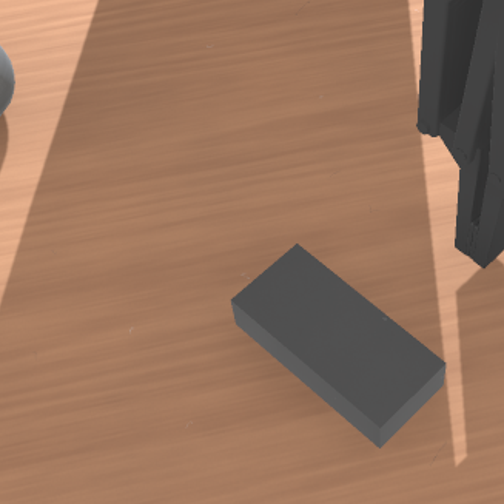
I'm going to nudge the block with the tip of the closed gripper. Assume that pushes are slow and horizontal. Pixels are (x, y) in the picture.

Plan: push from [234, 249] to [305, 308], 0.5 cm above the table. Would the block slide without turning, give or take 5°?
Yes
